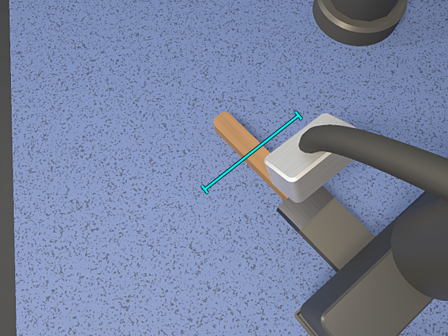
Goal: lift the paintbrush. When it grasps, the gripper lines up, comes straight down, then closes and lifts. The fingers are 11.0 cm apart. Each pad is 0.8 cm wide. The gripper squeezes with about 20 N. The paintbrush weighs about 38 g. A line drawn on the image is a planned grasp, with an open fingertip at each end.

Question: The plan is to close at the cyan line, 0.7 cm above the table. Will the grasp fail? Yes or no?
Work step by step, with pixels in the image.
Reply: Open fingertips: (204, 189) and (298, 115)
Way in: clear.
The fingers overlap it by 0.5 cm from their tips.
Width at the pads: 1.7 cm
Once gripped, the pads press on it head-on.
Weight: about 38 g
Center of mass: (294, 194), 5.3 cm horizontally from the middle of where it's gripped
The pads can hold that.
Answer: No
